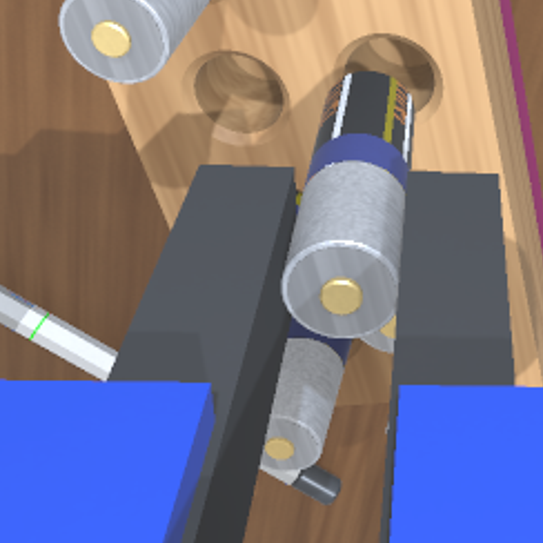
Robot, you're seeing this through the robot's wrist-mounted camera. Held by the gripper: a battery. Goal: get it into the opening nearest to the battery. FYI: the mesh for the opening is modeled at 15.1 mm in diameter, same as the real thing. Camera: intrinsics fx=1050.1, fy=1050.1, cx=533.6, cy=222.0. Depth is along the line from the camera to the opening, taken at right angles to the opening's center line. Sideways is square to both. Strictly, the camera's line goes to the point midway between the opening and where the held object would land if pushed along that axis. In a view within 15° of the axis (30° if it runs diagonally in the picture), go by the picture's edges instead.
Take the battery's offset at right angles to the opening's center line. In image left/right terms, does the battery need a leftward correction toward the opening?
No
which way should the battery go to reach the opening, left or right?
right
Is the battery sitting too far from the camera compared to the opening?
Yes
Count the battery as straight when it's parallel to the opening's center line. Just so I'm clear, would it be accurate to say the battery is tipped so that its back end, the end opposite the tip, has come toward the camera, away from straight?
Yes
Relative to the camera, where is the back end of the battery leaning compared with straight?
Toward the camera
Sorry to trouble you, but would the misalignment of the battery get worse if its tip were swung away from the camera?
Yes
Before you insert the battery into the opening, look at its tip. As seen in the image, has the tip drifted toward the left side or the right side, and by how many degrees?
The left side, 4 degrees
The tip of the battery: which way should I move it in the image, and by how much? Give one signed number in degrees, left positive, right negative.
-4°
